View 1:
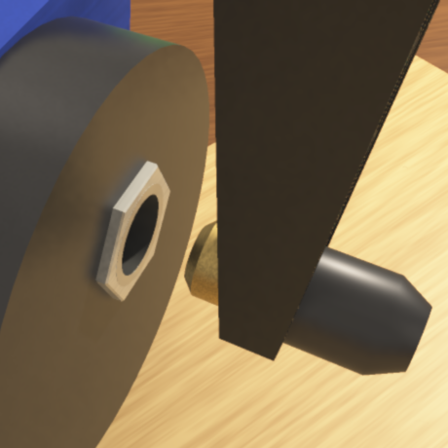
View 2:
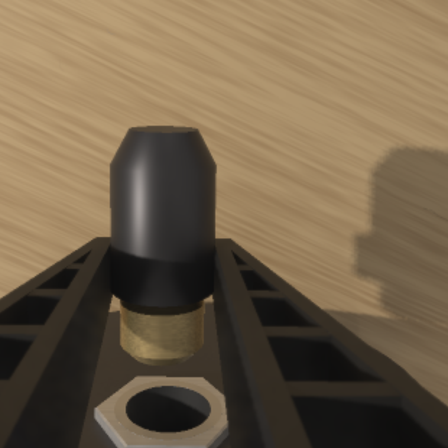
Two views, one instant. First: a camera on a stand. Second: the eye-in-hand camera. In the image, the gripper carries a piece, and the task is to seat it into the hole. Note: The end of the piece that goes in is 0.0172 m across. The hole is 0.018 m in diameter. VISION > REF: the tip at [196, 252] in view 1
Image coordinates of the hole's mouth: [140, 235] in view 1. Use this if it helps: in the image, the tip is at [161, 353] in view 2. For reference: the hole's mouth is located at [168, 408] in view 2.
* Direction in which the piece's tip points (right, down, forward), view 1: [-0.89, -0.36, 0.28]
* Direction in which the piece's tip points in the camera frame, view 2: [-0.01, 0.99, 0.16]
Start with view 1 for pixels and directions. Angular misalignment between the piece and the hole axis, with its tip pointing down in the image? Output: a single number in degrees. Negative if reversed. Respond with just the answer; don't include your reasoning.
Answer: -2
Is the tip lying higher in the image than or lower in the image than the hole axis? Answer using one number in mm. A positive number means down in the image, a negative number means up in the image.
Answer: -0.5
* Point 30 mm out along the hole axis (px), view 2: [169, 273]
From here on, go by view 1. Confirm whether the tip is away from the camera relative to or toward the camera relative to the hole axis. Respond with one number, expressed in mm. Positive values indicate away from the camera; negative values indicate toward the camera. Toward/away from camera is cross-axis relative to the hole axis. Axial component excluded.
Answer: 1.6
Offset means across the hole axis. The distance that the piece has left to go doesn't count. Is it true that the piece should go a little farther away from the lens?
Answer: No
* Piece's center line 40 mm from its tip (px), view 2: [163, 162]
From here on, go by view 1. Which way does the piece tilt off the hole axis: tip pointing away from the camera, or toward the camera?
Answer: Toward
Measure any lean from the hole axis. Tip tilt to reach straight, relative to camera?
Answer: 2° away from the camera.
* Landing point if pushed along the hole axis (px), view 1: [143, 233]
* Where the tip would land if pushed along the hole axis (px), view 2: [161, 405]
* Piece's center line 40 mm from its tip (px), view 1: [385, 326]
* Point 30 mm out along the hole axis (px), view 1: [276, 283]
